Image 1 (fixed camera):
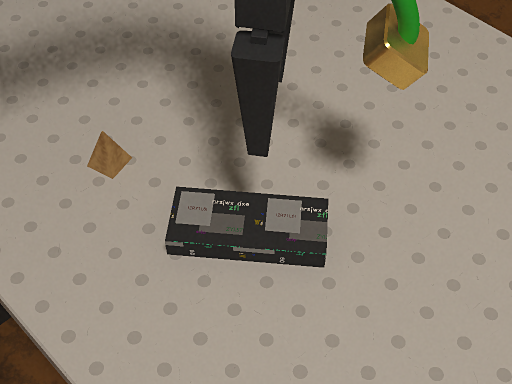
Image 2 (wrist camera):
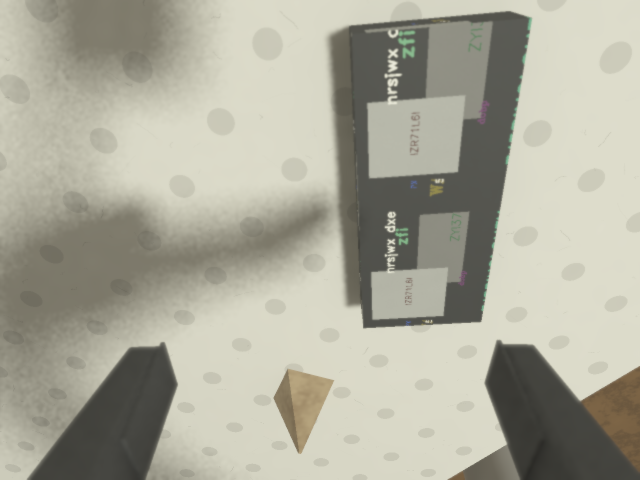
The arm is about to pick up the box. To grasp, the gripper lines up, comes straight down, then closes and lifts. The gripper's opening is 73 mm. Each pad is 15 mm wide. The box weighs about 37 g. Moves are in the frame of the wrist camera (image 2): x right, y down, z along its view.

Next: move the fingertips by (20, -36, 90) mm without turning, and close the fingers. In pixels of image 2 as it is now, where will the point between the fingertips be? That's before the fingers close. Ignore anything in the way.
(370, 222)

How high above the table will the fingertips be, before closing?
10 mm

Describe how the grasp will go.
A finger hits the box on the way in.

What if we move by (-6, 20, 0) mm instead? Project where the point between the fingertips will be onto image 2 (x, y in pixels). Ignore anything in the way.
(303, 448)

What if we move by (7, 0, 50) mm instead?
(346, 321)
